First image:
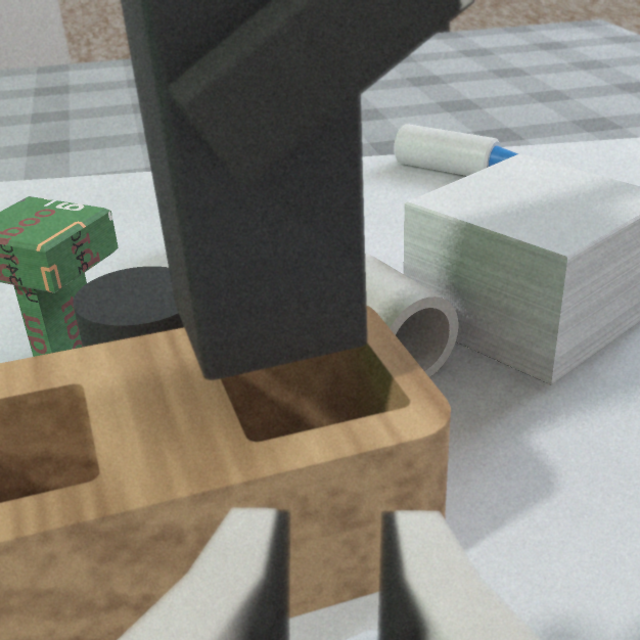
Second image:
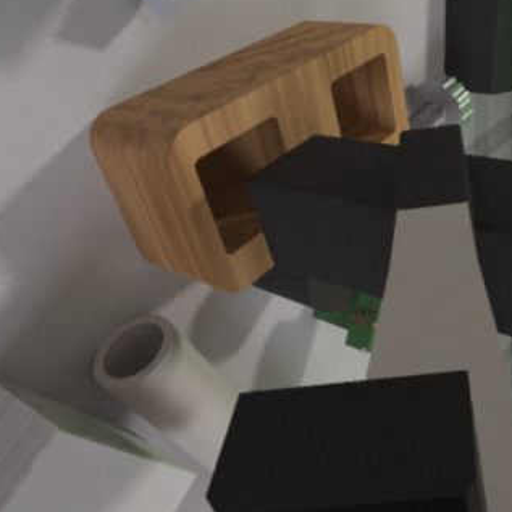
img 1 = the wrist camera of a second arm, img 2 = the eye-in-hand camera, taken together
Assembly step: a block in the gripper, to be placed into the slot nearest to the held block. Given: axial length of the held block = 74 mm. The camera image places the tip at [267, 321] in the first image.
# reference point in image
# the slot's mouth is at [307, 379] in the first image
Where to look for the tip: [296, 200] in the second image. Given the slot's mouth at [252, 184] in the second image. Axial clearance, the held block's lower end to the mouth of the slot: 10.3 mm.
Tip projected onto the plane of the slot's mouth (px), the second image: [270, 193]
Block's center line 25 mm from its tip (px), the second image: [369, 215]
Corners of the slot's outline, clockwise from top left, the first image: [210, 355], [355, 326], [414, 405], [249, 444]
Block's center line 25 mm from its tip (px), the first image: [253, 190]
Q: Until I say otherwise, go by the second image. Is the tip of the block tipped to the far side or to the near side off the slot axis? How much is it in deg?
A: 0°
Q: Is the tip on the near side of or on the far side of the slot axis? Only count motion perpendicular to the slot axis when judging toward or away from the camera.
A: Far side
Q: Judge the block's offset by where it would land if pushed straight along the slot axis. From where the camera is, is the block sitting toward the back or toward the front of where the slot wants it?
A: back
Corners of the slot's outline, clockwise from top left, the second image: [192, 161], [275, 113], [299, 203], [227, 257]
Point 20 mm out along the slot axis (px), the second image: [306, 198]
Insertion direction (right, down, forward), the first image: [0.02, 0.82, 0.57]
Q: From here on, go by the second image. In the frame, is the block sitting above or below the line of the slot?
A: Below
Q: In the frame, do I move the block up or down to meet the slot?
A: up
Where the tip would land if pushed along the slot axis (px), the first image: [271, 369]
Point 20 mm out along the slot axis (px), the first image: [301, 281]
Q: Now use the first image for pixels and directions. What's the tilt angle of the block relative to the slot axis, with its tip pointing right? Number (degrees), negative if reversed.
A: 1
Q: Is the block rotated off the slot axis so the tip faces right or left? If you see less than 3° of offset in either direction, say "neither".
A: neither
